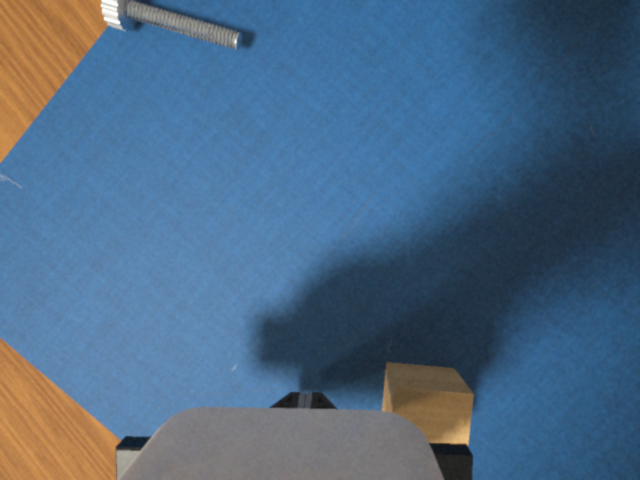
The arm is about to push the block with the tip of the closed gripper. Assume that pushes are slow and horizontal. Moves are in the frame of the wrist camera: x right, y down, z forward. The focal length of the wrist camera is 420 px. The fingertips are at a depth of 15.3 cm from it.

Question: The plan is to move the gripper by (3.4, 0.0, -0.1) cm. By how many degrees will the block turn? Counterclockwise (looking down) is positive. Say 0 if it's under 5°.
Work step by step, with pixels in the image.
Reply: The push goes from (306, 397) to (401, 400).
In the image, it goes mostly right.
The center of mass is at (423, 407). Projected to the push's height, it's at (420, 400).
The push's line passes through the center of mass.
Pushing right, through the center of mass, slides it with almost no turn.
Answer: 0

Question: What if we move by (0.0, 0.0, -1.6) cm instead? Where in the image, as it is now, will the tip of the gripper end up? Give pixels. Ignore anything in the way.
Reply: (304, 416)
